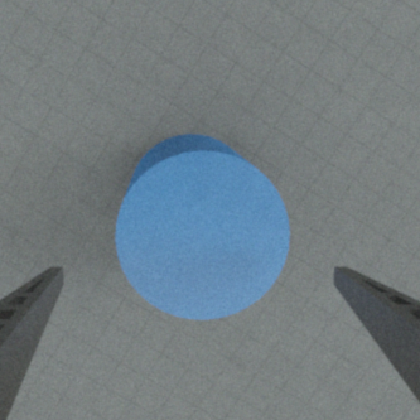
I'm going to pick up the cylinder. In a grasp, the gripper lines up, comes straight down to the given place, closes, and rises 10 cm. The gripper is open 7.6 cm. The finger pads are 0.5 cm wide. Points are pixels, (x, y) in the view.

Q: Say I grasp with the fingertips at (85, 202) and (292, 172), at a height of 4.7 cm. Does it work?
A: Yes.
